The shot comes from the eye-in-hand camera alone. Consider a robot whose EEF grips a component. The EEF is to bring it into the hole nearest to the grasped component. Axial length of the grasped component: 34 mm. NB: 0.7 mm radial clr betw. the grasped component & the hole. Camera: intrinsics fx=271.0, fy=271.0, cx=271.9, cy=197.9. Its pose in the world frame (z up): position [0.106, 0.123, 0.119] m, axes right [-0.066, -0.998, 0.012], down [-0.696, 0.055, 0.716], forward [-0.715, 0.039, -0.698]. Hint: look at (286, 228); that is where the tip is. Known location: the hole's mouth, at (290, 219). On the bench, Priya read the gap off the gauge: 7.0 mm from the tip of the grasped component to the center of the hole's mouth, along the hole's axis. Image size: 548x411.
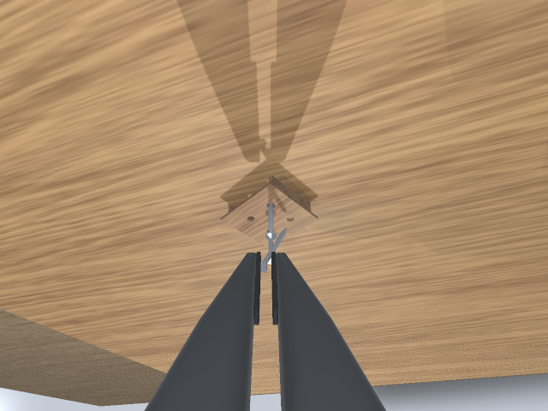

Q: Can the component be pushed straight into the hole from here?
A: Not yet. Tilt the component's back end 24.2° right and 13.5° away from the camera, pivoting on its tip. Move the component 2.9 mm right. Then guide it straight in.

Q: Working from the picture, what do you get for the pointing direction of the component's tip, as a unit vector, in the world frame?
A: [-0.20, -0.41, -0.89]

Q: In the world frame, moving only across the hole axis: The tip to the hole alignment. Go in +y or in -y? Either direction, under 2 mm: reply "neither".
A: -y

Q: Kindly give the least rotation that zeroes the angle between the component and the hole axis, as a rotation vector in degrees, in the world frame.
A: [25, -12, 0]
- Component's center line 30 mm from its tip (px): (264, 262)
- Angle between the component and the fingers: 27.0°
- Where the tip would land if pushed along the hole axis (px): (285, 219)
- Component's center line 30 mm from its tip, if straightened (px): (289, 273)
